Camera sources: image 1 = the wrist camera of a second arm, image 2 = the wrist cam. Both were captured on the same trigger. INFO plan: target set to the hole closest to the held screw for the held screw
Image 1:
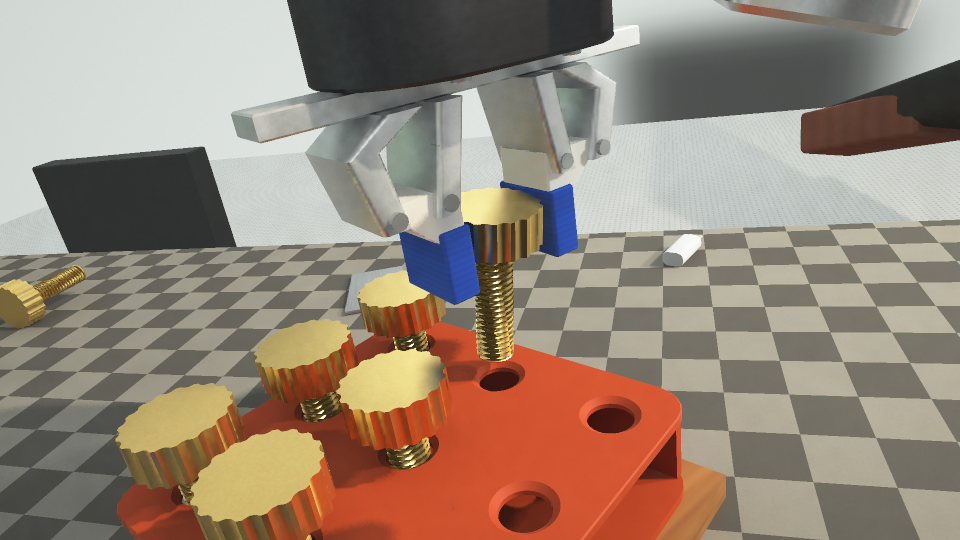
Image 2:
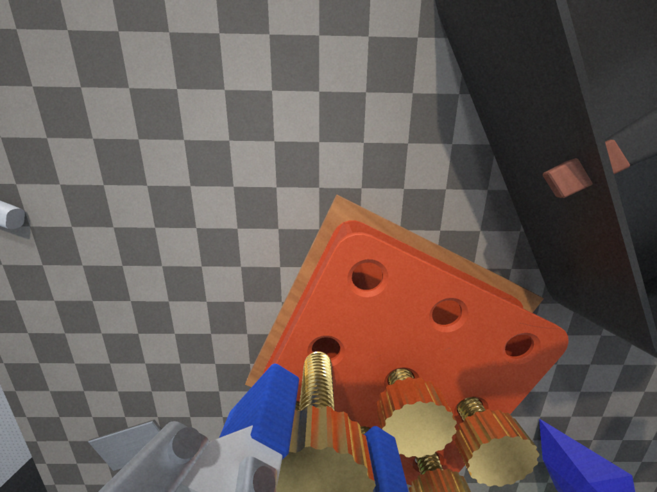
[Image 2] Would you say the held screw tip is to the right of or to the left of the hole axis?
left
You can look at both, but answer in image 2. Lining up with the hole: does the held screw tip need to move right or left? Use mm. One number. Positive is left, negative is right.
-4
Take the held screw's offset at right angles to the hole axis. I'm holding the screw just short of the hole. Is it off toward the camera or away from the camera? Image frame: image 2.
It's off away from the camera.
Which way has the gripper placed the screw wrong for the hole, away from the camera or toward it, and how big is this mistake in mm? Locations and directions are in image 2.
Away from the camera, 1 mm.
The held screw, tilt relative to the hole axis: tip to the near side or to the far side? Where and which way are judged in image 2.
far side
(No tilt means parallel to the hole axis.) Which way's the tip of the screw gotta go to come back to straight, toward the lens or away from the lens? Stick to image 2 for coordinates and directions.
Toward
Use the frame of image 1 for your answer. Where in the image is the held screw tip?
(495, 353)
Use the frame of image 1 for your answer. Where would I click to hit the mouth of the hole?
(498, 375)
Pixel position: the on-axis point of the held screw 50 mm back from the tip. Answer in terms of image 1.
(491, 205)
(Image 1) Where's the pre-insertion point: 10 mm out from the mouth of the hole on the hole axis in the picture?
(494, 348)
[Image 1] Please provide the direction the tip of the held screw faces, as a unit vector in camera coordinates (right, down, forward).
[0.03, 0.89, 0.46]
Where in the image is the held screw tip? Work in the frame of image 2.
(317, 363)
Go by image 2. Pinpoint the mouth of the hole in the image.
(326, 351)
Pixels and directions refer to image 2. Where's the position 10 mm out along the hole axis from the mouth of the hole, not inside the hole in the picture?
(326, 368)
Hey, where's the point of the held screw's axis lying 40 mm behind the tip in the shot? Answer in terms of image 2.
(315, 455)
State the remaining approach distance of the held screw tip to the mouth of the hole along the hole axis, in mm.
6 mm
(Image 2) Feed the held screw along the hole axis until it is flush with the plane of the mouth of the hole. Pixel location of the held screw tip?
(318, 353)
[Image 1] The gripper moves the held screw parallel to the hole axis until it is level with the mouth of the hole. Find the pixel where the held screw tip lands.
(498, 369)
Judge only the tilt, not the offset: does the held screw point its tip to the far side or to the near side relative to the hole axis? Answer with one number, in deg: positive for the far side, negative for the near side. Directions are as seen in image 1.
4
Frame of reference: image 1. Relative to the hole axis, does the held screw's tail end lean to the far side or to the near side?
near side
